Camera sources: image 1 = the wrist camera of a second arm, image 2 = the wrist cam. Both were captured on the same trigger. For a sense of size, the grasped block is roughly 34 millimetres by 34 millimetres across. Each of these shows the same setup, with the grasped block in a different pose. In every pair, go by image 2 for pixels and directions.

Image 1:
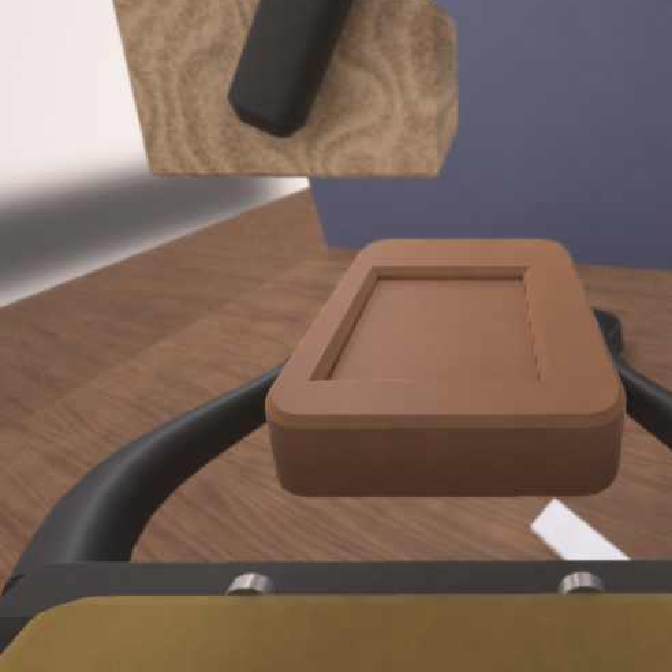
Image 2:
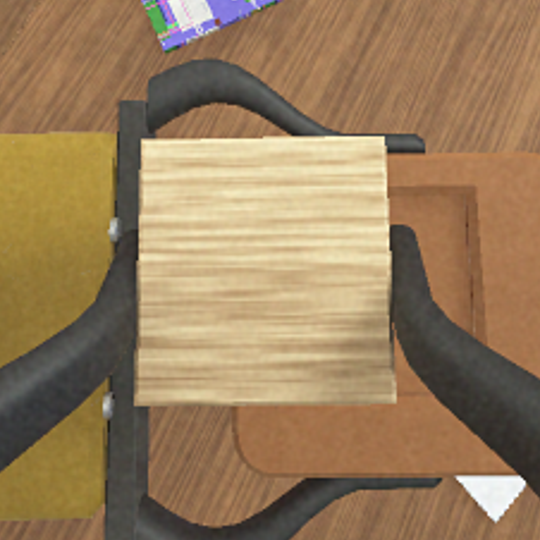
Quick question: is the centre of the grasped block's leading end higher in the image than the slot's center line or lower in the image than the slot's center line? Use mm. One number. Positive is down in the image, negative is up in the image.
-12.4

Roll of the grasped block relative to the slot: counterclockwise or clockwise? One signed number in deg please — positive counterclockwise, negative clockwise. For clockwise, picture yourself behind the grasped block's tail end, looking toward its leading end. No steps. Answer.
0
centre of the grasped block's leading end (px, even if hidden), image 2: (271, 251)
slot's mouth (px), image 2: (378, 294)

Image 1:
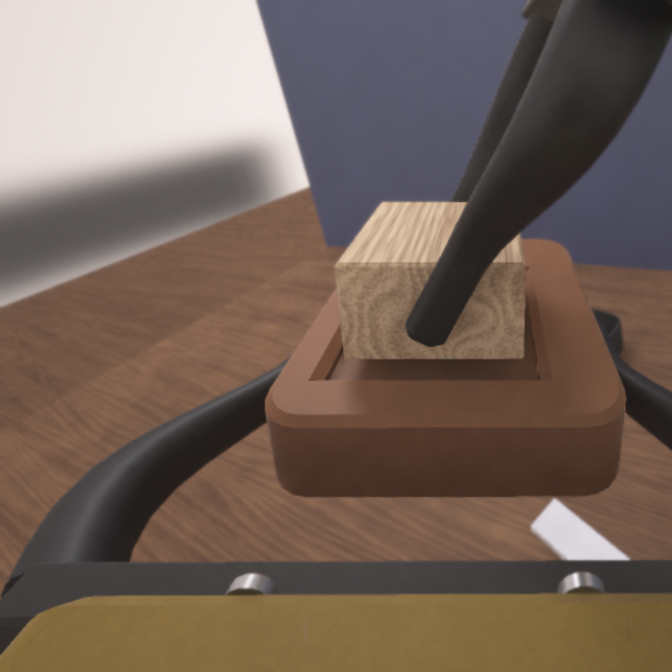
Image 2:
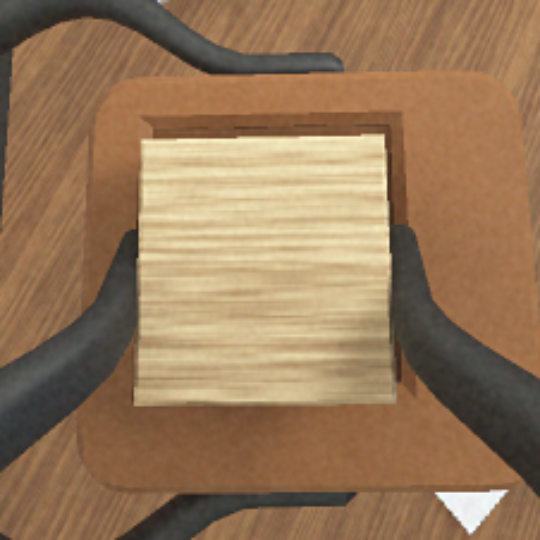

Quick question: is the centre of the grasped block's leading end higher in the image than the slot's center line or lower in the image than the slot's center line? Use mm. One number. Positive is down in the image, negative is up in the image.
0.0

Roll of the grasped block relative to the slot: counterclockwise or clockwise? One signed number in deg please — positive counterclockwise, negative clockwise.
0
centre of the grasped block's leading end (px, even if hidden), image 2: (271, 251)
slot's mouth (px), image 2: (271, 251)

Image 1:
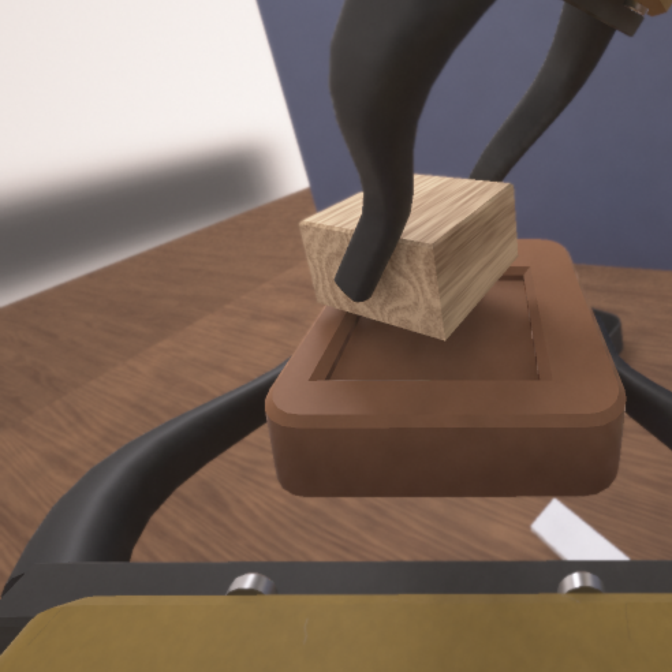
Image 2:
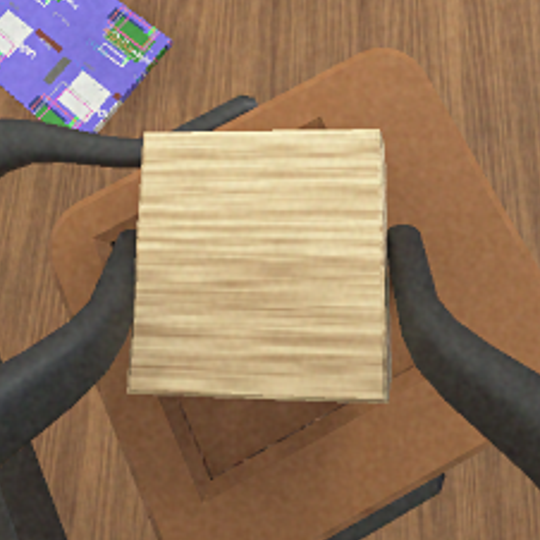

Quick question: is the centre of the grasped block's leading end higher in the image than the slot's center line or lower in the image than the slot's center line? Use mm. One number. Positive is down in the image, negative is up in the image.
-7.2

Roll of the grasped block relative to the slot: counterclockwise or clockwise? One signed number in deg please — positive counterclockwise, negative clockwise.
-27
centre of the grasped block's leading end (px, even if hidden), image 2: (280, 255)
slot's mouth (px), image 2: (264, 299)

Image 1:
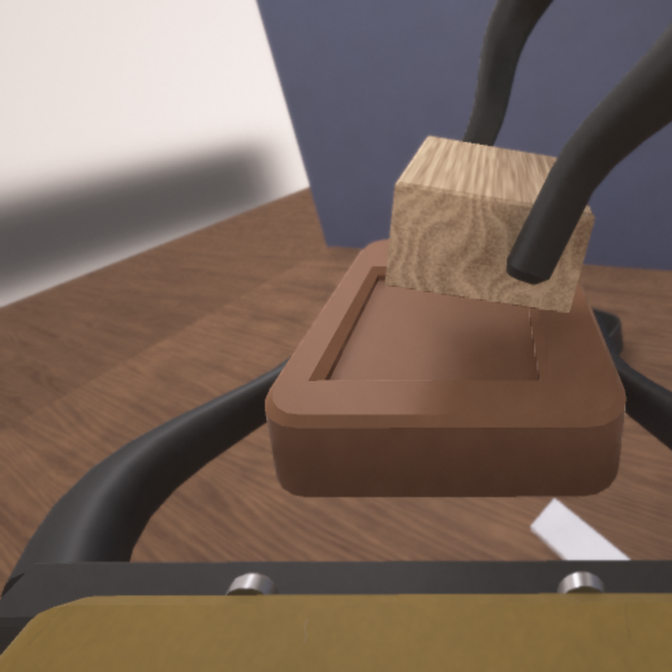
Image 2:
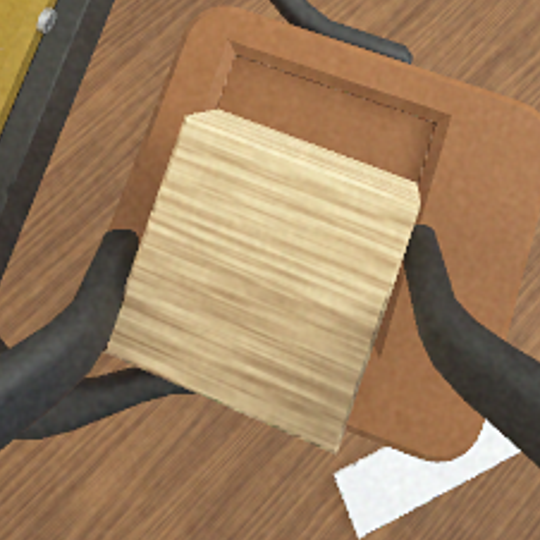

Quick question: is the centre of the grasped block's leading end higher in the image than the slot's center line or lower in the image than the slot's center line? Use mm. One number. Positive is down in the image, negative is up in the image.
8.2

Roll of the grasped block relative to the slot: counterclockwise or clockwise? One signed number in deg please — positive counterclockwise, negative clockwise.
-1
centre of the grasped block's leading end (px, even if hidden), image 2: (280, 245)
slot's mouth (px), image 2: (300, 191)

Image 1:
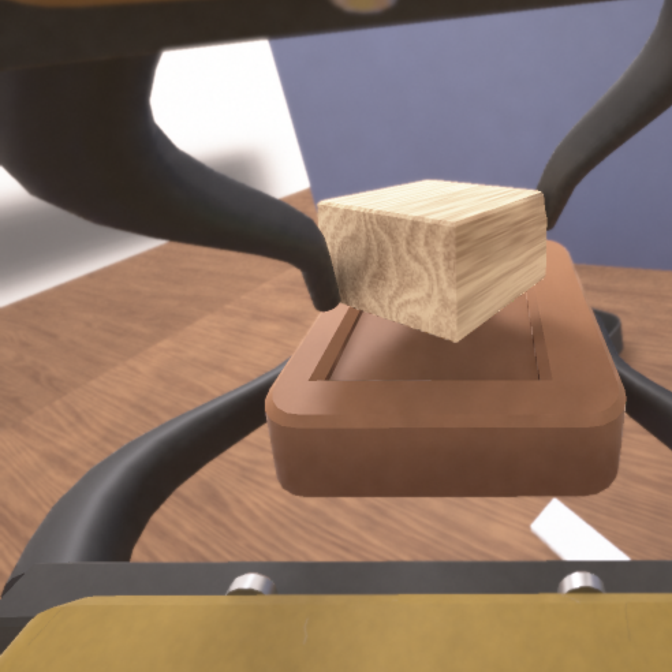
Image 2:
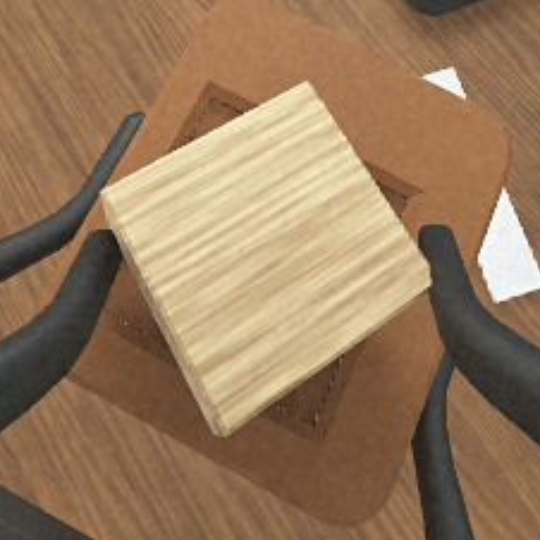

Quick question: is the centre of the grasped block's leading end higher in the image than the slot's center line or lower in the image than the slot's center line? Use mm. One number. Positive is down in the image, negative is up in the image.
2.7

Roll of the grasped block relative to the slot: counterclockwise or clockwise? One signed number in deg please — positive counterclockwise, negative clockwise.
-32
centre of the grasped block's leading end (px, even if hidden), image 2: (254, 263)
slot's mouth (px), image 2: (260, 249)

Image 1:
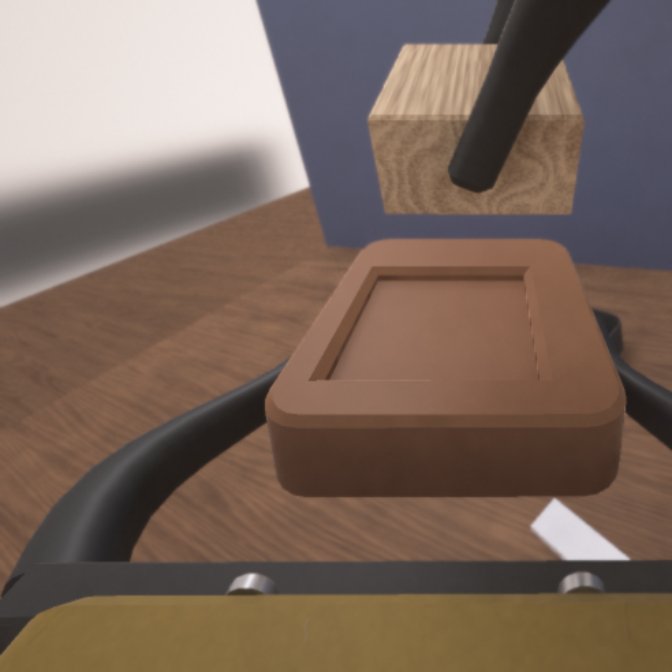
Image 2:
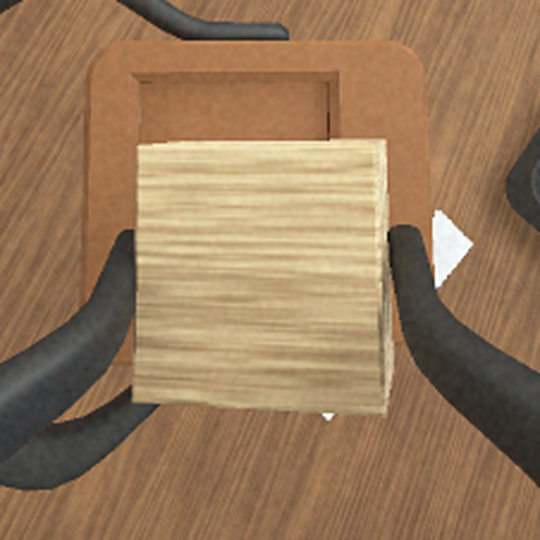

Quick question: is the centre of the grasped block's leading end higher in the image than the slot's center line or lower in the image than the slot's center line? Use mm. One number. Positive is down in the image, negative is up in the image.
8.4

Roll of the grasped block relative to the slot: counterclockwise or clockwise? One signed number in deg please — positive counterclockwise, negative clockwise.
0
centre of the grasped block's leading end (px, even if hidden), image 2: (282, 248)
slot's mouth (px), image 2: (237, 179)
